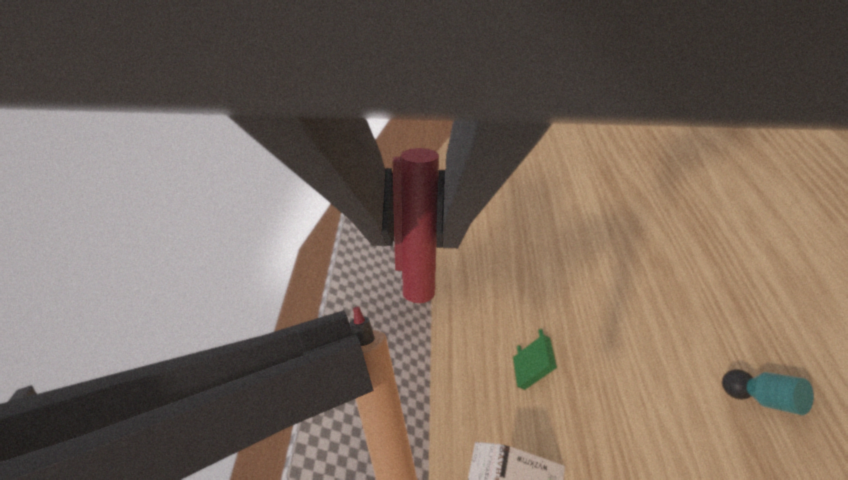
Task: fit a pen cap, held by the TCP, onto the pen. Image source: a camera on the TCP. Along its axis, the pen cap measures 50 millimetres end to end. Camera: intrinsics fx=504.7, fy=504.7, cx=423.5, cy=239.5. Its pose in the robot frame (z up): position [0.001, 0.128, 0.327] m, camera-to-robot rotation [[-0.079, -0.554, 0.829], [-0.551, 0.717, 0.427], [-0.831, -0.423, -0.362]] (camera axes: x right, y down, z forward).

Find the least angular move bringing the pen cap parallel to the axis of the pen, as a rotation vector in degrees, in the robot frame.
[-9, 7, 11]

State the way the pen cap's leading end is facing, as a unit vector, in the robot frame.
[-0.04, 0.84, -0.54]

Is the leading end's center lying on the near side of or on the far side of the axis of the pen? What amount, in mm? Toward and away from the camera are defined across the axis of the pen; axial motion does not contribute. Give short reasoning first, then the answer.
Leading end at (418, 293), pen at (356, 308)
Gap along the axis ≈ 2.7 mm
Pushed straight on, it lands at (420, 300)
Its miss has a component of 6.9 px to the near side
Scale that way ≈ 1.21 px/mm
Offset = 6.9 / 1.21 = 5.7 mm
Answer: near side, 5.7 mm

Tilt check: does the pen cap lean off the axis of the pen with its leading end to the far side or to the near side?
far side

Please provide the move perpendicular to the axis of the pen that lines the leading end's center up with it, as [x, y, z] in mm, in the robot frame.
[2.9, 15.8, 16.1]

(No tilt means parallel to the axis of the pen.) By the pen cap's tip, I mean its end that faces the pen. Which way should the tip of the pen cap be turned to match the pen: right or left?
Right

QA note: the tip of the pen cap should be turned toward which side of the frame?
Right

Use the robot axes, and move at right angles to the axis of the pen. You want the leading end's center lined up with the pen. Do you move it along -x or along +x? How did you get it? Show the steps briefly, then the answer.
Move right ≈ -22.1 mm, along [0.12, -0.64, -0.76]
Move to the far side ≈ 5.7 mm, along [0.96, 0.28, -0.09]
x: -22.1 × 0.12 + 5.7 × 0.96 = 2.8 mm
Answer: +x

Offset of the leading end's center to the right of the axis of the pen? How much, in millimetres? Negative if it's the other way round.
22.1

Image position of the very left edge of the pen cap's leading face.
(402, 295)

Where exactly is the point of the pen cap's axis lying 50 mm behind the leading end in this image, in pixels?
(419, 156)

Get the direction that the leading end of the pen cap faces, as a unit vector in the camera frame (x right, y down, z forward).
[-0.01, 0.85, 0.52]

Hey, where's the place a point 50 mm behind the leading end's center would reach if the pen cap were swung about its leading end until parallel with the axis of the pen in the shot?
(391, 148)

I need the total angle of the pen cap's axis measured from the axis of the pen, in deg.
16 degrees
